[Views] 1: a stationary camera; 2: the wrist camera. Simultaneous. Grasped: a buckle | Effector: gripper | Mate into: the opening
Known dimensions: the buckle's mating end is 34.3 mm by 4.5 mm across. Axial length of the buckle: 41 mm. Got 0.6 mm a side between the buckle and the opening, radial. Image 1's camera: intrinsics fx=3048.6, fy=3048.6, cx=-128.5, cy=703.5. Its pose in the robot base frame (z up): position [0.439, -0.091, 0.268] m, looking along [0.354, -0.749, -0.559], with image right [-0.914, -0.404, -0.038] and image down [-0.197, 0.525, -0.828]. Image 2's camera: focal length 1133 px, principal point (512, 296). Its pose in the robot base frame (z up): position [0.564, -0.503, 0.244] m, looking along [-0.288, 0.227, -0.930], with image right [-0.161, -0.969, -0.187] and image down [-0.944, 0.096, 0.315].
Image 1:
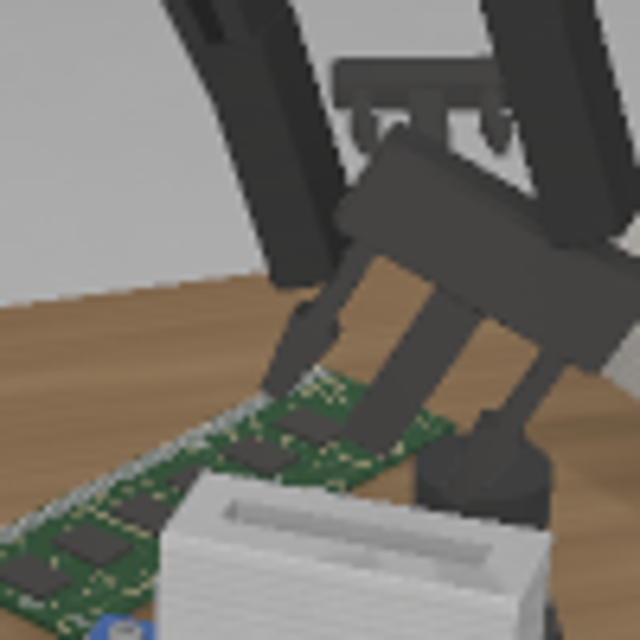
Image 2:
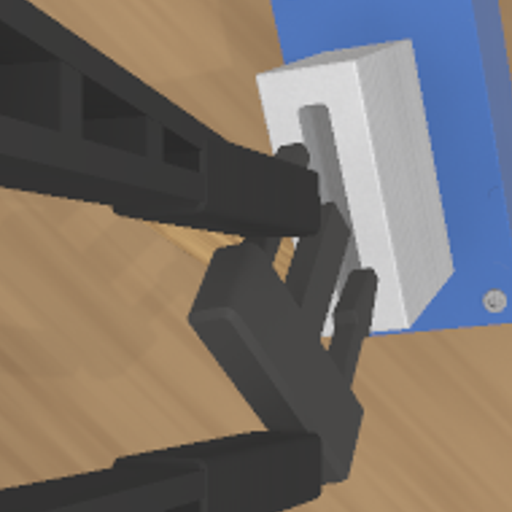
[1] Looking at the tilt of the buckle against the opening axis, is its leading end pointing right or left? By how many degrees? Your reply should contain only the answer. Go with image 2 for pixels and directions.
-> Left, 4°
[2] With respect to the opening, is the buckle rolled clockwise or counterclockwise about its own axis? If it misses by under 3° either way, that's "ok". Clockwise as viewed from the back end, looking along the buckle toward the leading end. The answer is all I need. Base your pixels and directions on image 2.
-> Counterclockwise
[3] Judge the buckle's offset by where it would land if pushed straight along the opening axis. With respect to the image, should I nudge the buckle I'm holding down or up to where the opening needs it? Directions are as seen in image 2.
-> down
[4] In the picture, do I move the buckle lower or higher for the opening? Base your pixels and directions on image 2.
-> Move it lower in the picture.
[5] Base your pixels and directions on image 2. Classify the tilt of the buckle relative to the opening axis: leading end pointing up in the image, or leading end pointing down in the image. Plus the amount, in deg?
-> Up, 26°
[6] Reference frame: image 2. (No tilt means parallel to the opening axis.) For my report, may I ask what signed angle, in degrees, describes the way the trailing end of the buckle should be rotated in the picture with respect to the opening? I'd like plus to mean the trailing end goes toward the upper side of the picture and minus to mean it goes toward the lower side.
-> +26°
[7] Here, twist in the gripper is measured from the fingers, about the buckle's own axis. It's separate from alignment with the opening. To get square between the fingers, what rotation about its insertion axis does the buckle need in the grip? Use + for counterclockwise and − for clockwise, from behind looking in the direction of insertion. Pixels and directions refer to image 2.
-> -12°
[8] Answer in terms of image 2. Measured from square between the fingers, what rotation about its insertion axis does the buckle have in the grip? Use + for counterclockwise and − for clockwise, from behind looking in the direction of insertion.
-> 12°
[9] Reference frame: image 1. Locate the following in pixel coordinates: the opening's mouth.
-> (355, 532)
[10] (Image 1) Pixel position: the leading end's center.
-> (364, 441)
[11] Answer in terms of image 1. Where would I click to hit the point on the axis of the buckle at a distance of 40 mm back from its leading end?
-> (524, 208)
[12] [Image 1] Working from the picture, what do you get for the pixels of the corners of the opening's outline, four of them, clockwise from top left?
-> (232, 498), (494, 546), (482, 567), (219, 519)
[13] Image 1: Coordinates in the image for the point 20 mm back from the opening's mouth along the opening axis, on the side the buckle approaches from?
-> (363, 397)
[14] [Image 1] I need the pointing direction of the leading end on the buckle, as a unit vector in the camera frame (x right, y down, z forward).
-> [-0.38, 0.65, 0.66]
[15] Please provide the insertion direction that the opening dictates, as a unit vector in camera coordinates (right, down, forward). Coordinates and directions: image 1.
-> [0.04, 0.83, 0.56]
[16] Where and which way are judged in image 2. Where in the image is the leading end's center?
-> (330, 217)
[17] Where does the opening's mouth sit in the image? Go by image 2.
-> (333, 205)
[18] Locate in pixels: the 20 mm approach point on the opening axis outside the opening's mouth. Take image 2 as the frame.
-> (290, 236)
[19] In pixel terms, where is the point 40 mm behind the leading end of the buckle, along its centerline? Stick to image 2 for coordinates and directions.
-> (272, 405)
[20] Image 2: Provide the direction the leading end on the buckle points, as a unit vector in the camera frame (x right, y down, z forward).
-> [0.09, -0.71, 0.70]
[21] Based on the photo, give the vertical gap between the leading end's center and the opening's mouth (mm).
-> 11.5 mm
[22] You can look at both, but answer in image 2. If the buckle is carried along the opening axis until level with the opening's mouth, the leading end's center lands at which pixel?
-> (353, 200)
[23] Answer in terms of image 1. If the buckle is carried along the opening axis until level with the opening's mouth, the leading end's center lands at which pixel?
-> (360, 517)
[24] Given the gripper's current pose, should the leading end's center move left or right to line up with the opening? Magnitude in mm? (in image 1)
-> Left, 0.5 mm
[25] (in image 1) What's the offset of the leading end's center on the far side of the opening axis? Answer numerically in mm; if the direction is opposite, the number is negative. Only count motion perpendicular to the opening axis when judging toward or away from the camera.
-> 3.8
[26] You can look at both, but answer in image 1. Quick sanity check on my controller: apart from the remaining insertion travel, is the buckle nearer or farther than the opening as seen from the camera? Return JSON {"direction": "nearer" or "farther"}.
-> {"direction": "farther"}
